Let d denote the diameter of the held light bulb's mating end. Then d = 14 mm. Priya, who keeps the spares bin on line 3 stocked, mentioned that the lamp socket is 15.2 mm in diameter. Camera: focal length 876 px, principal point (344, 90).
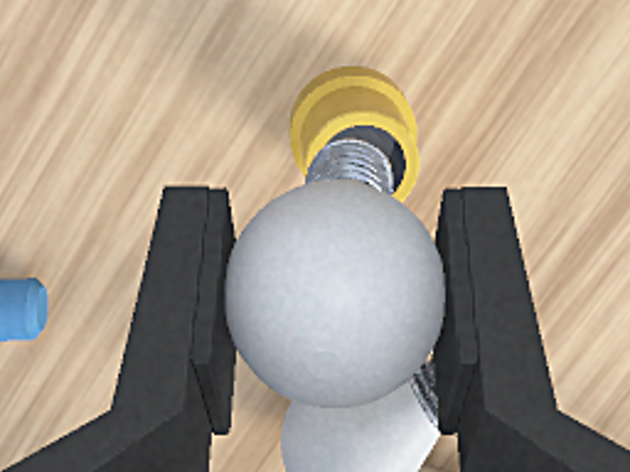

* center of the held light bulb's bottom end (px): (350, 175)
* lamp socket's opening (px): (362, 166)
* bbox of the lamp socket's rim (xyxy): [318, 125, 405, 206]
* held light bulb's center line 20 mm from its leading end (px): (341, 244)
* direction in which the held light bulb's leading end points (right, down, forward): [0.07, -0.39, 0.92]
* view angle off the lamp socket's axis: 22.4°
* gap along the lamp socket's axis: 9.3 mm
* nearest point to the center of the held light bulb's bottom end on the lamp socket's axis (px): (368, 187)
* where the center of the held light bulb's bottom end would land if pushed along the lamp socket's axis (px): (345, 154)

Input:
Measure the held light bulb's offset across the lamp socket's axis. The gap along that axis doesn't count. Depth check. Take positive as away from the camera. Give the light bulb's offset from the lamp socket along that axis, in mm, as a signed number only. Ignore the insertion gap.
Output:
-2.8

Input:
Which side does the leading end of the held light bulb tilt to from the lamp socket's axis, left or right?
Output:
right

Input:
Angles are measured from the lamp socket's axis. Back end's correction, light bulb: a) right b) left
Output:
a

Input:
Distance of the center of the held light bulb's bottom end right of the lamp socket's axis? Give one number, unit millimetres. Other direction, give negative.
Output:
-2.2

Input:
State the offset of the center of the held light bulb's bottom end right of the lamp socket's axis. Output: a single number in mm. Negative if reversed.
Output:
-2.2

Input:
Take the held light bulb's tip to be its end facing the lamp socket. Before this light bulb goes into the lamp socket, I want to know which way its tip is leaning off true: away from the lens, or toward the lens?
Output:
Toward the lens
